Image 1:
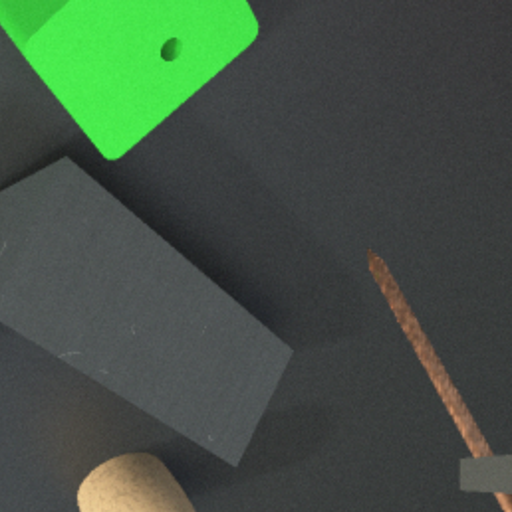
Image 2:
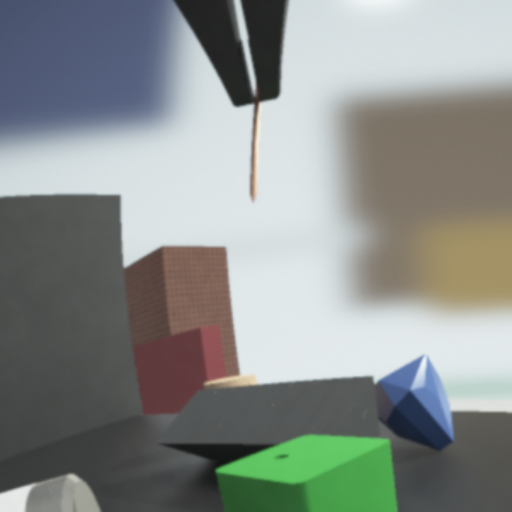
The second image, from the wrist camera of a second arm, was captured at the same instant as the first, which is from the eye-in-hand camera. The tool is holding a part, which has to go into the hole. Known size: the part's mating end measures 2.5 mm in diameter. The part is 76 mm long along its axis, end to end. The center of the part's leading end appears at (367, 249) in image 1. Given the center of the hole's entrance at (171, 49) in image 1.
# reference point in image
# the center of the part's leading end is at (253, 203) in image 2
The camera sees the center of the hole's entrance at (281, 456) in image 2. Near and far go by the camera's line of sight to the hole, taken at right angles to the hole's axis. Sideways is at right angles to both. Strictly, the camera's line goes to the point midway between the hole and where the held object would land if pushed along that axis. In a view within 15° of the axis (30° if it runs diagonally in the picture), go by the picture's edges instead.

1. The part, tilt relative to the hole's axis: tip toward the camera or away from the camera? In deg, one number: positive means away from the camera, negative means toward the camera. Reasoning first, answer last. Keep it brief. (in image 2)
If it were straight, the part would be seen about 108° from end-on
It's seen about 120° from end-on
Its back end leans 120 - 108 = 12° away from the camera, so its tip points toward the camera
So: -12
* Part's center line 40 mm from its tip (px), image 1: (478, 447)
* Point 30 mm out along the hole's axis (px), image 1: (232, 110)
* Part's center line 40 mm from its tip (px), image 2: (256, 110)
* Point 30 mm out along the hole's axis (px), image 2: (266, 363)
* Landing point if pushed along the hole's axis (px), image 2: (282, 456)
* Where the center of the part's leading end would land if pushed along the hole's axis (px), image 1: (169, 51)
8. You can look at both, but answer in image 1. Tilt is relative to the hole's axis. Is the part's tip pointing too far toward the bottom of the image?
No
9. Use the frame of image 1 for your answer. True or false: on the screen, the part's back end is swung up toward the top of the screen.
False
